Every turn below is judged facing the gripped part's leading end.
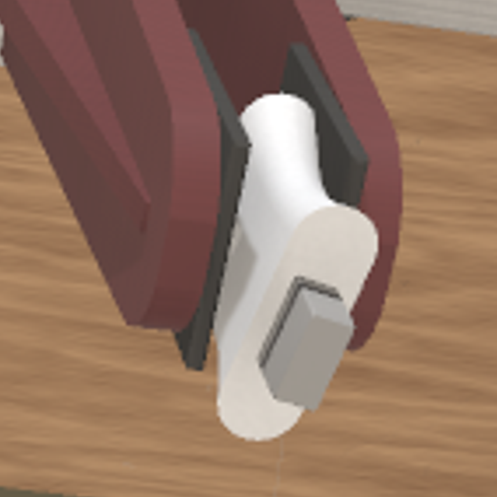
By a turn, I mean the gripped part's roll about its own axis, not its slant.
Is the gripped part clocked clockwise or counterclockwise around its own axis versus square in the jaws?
clockwise
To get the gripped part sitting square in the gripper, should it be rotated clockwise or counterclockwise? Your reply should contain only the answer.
counterclockwise
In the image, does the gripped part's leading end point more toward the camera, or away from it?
toward
